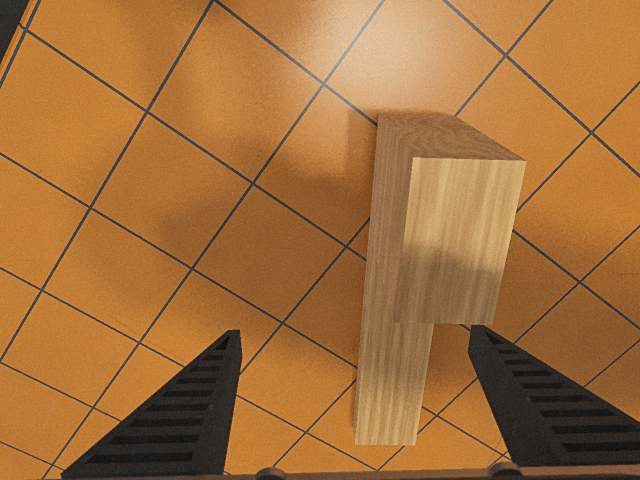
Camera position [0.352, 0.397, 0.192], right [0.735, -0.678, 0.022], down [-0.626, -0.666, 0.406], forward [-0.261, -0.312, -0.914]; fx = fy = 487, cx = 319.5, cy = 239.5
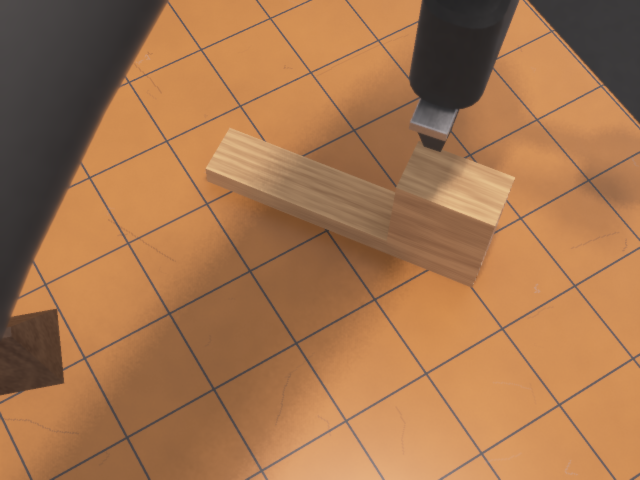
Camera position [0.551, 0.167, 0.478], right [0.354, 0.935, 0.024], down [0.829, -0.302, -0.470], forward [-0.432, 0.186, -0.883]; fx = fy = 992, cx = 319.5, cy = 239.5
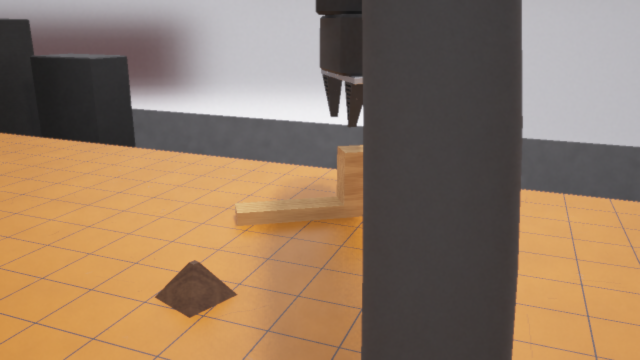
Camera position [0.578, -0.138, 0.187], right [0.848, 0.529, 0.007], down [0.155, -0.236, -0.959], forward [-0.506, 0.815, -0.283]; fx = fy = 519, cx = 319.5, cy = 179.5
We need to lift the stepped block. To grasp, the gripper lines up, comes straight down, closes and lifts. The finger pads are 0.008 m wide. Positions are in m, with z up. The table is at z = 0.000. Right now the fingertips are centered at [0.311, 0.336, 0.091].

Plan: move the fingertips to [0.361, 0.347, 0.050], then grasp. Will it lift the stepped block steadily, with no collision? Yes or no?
Yes
